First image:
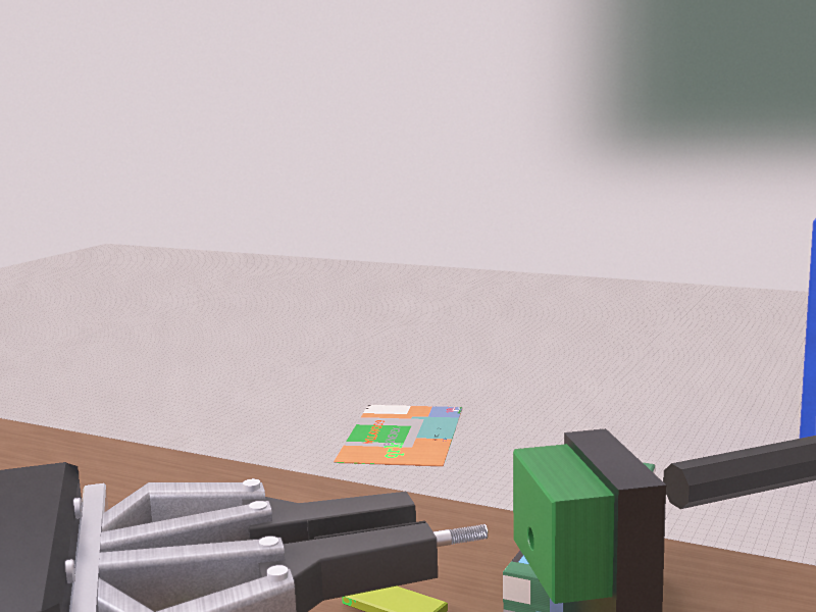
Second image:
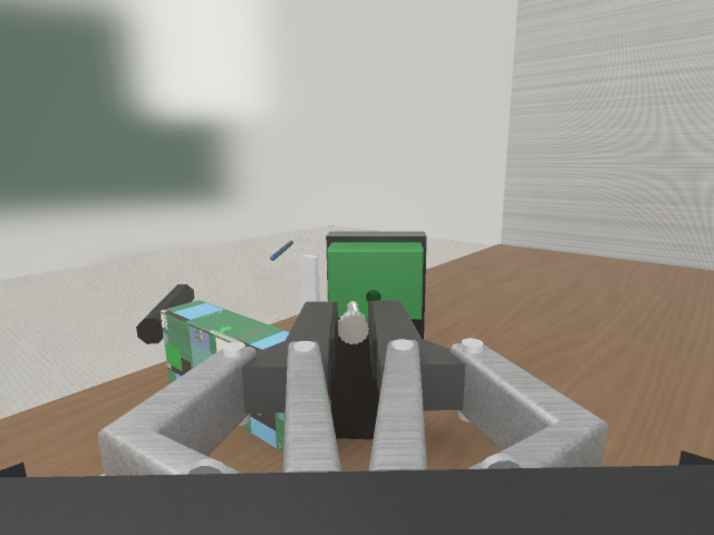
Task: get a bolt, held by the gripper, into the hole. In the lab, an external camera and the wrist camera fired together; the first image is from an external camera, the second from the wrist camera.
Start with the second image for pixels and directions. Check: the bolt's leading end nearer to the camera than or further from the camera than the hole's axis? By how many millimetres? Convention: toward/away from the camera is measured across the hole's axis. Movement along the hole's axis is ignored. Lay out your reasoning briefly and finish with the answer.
The second image: leading end at [352, 306], hole at [373, 297]
The first image: leading end at [485, 531], hole at [530, 538]
Let g be the gap along the axis, d the offset away from the second image's camera, and s the offset to the right in the second image
s ≈ -6.8 mm
In the second image it looks 3.9 mm out along the axis: 0.31 g + 0.95 d + 0.06 s = 3.9
In the first image it looks 11.2 mm out along the axis: 0.97 g + 0.15 d - 0.21 s = 11.2
Solving: g = 9.9 mm, d = 1.3 mm
=> 1.3 mm further
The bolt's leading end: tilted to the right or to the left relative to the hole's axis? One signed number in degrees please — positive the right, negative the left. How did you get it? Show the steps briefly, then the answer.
Leading end at [352, 306]
20 mm back along its center line: [353, 328]
If it were straight, that would be at [347, 328]
The difference has a component of 5.8 px to the right
At about 3.31 px/mm, that's 5.8 / 3.31 = 1.8 mm
Its rear end leans asin(1.8 / 20) = 5° that way, so its leading end points to the left
=> -5
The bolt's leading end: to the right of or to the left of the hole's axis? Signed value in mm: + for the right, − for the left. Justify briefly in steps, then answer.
Leading end at [352, 306], hole at [373, 297]
Gap along the axis ≈ 10.0 mm
Pushed straight in, it lands at [354, 297]
Its miss has a component of 18.4 px to the left
Scale that way ≈ 2.72 px/mm
Offset = 18.4 / 2.72 = 6.8 mm
=> -6.8
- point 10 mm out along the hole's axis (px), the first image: [492, 542]
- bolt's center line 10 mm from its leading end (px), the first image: [448, 537]
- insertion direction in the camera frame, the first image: [0.98, -0.07, 0.17]
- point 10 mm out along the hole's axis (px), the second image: [372, 306]
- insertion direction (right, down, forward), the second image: [0.07, -0.24, 0.97]
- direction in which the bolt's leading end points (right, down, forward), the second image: [-0.02, -0.25, 0.97]
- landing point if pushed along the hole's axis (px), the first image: [523, 527]
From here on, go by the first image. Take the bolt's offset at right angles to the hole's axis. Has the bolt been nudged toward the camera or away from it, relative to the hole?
Away from it
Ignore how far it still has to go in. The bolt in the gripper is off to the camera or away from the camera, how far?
Away from the camera, 6.2 mm.
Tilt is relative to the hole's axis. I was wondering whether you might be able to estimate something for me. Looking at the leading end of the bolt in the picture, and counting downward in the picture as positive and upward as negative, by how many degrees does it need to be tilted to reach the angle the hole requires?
+3°
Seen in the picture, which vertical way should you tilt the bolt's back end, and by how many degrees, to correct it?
Up, 3°
